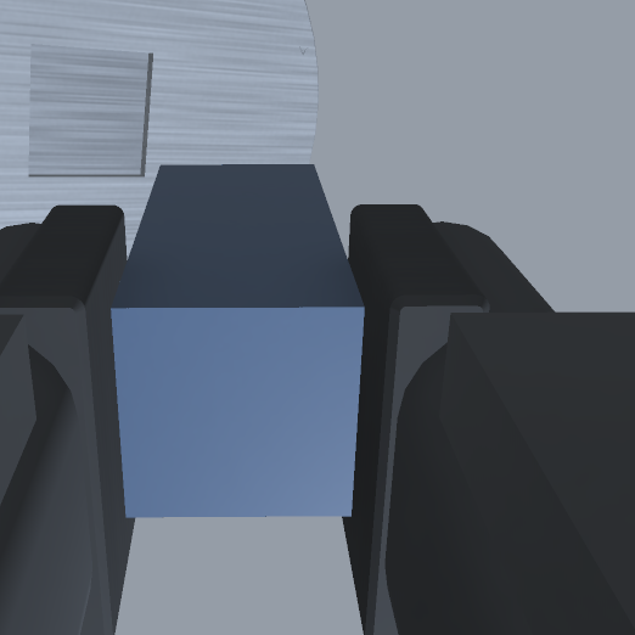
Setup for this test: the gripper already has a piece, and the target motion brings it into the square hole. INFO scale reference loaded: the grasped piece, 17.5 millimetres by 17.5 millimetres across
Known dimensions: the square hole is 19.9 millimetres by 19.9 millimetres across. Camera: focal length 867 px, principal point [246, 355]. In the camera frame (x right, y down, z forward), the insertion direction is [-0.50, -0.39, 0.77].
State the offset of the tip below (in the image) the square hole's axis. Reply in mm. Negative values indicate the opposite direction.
5.2
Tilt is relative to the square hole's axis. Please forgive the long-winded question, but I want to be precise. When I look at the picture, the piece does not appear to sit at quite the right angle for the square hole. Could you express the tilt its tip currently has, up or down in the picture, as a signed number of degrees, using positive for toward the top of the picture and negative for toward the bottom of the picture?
+14°
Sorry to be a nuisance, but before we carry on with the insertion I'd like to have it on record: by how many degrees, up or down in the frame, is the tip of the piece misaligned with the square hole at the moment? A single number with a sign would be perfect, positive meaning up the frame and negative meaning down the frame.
+14°
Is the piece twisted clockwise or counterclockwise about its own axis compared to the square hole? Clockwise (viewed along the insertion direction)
Counterclockwise
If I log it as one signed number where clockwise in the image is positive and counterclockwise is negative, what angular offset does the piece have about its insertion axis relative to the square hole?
-7°
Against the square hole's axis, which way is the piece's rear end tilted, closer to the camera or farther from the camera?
Closer
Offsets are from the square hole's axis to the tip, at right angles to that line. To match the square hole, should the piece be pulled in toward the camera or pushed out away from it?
Pulled in
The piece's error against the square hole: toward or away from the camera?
Away
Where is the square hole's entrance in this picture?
[91, 114]
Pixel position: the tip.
[237, 238]
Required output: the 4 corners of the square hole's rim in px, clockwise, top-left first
[30, 43], [153, 53], [144, 177], [28, 177]
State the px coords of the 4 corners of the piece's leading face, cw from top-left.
[160, 164], [314, 164], [309, 306], [166, 307]
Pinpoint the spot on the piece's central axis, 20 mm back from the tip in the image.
[237, 301]
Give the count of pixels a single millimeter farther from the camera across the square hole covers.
6.0
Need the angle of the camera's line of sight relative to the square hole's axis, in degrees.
23
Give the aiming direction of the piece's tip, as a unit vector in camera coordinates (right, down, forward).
[-0.01, -0.43, 0.90]
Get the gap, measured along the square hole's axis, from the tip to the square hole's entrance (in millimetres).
48.5
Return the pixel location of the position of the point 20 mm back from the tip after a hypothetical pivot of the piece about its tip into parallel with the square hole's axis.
[335, 296]
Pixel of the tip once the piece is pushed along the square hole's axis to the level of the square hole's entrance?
[90, 151]
